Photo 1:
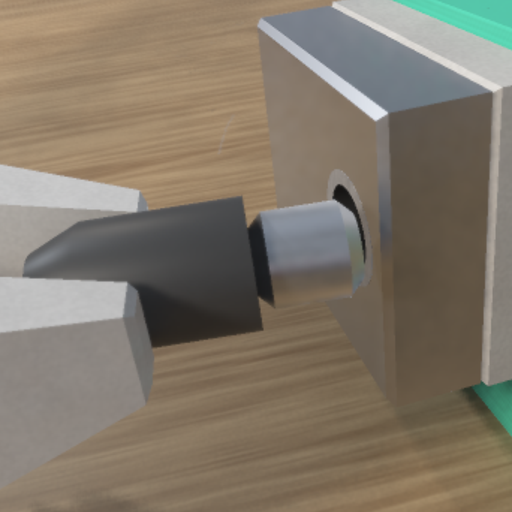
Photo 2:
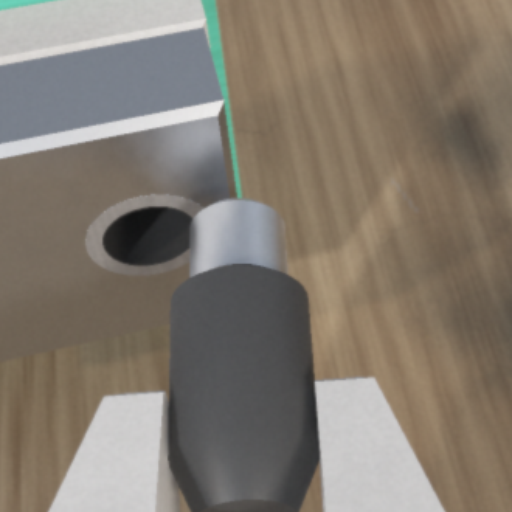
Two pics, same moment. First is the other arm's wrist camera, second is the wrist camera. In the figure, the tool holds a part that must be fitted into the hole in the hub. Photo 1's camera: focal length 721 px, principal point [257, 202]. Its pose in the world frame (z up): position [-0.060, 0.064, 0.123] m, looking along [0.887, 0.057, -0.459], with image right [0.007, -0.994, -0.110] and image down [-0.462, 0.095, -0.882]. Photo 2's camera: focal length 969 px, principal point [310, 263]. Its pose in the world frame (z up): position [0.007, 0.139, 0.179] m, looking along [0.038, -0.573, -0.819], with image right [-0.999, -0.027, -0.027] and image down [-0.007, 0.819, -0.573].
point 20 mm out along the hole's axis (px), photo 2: [173, 354]
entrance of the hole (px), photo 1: [348, 228]
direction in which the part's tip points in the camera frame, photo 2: [-0.07, -0.83, 0.56]
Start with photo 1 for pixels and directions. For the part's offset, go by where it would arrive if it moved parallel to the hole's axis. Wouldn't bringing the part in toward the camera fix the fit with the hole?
No
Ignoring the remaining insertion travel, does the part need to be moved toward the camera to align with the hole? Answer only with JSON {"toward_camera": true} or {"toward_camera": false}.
{"toward_camera": false}
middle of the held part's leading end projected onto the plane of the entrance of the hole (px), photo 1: [381, 240]
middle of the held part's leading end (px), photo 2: [237, 217]
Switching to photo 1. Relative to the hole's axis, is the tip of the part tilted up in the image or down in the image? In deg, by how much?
down, 4 degrees
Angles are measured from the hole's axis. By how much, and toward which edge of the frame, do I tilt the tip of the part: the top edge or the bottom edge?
4° toward the top edge
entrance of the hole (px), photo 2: [150, 236]
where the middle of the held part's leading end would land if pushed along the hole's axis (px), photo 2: [232, 198]
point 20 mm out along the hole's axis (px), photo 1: [220, 258]
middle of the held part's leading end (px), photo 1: [356, 245]
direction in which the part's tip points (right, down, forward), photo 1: [0.99, -0.16, 0.02]
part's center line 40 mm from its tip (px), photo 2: [245, 495]
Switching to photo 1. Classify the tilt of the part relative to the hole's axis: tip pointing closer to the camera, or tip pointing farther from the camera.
closer
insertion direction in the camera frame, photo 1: [0.96, -0.22, 0.18]
